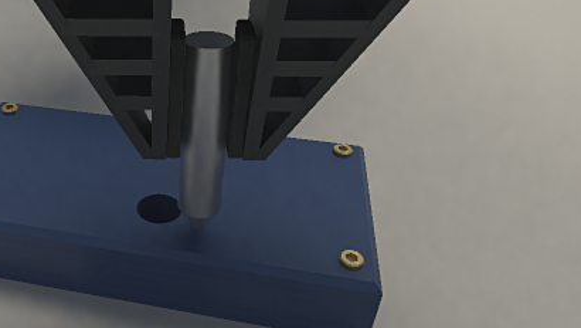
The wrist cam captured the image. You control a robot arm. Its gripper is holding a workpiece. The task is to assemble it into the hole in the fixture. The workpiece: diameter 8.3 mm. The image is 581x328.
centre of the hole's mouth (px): (159, 208)
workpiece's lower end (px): (198, 225)
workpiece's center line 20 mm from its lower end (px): (203, 136)
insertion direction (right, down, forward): [0.00, 0.83, 0.56]
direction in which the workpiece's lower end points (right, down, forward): [0.00, 0.86, 0.50]
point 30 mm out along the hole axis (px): (161, 79)
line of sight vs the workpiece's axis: 52°
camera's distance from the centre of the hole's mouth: 12.4 cm
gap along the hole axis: 1.6 mm
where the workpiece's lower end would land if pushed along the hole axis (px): (197, 231)
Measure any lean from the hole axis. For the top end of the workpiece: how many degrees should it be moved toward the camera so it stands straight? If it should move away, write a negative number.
+4°
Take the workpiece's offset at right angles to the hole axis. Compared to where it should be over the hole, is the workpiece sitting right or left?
right
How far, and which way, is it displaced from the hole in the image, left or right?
8.0 mm right
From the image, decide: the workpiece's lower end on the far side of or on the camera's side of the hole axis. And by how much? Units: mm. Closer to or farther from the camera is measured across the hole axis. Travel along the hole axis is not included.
6.5 mm to the camera's side
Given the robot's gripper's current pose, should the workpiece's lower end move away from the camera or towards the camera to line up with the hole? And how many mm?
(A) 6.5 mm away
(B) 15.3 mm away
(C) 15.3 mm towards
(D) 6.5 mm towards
A
